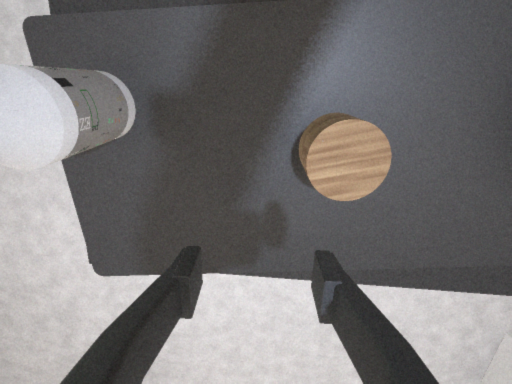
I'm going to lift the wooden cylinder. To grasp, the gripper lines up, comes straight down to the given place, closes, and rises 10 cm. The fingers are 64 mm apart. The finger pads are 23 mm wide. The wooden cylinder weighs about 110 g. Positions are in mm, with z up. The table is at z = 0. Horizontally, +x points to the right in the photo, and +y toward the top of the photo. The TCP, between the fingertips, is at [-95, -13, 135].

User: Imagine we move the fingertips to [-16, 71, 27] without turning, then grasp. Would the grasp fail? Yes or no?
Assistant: Yes

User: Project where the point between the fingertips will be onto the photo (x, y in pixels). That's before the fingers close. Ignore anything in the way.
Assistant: [355, 104]

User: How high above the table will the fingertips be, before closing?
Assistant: 27 mm

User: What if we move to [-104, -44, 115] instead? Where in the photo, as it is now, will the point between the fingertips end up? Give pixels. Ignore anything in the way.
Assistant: [244, 287]

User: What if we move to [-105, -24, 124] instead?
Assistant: [241, 272]

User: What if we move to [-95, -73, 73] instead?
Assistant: [258, 283]

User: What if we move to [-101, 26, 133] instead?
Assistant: [246, 204]

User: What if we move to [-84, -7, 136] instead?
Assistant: [276, 261]

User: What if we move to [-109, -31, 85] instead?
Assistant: [239, 248]

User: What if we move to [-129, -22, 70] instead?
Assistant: [216, 227]
